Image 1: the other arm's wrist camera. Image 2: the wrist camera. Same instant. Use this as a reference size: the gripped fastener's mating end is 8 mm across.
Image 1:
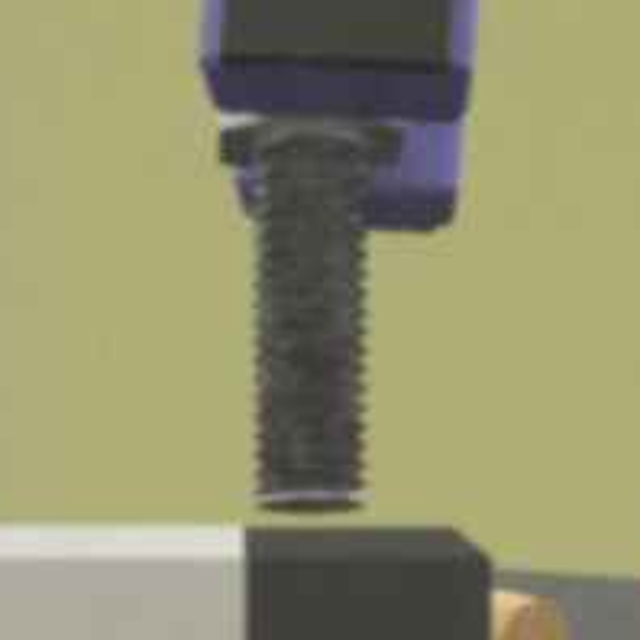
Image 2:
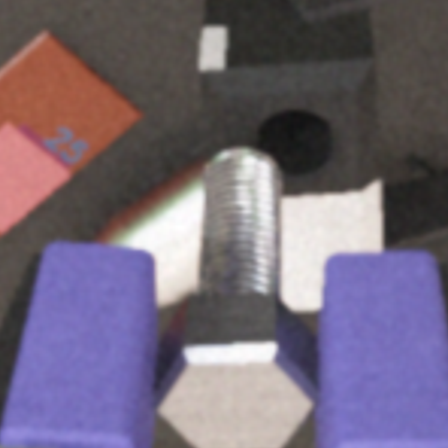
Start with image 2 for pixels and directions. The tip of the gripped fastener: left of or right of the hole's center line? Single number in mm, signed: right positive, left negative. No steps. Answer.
-5

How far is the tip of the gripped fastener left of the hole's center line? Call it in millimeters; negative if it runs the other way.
5

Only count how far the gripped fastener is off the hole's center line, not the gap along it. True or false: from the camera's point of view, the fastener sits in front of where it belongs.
False

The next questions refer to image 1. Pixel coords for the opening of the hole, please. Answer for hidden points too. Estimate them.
(340, 538)

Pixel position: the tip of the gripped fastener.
(310, 507)

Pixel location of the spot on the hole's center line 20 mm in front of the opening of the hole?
(340, 226)

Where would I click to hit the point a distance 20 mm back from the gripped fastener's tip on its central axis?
(310, 210)

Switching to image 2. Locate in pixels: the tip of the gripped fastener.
(242, 178)

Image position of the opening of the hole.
(294, 146)

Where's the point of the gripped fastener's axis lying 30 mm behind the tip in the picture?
(235, 395)

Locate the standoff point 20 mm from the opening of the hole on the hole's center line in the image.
(297, 277)

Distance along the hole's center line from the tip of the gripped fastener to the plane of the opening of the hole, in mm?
3 mm

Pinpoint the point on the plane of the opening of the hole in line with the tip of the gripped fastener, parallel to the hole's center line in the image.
(242, 163)

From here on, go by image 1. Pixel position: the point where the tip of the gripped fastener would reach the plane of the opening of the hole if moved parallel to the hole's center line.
(310, 546)
